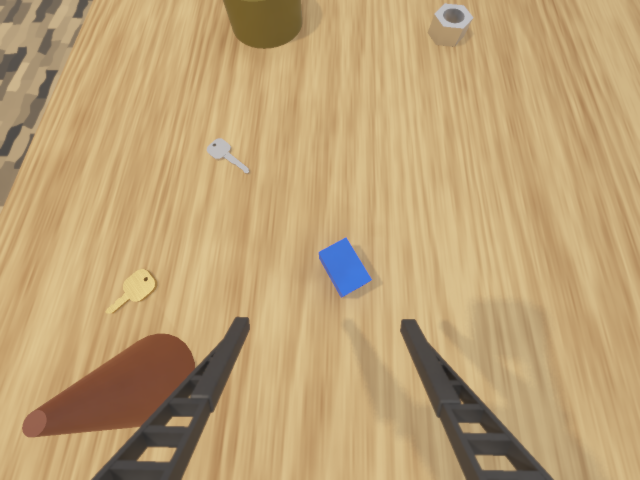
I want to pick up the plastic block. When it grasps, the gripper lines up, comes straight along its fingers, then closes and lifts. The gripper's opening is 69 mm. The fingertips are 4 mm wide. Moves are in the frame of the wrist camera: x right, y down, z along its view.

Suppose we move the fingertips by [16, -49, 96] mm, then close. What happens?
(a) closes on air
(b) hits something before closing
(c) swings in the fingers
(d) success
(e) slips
a
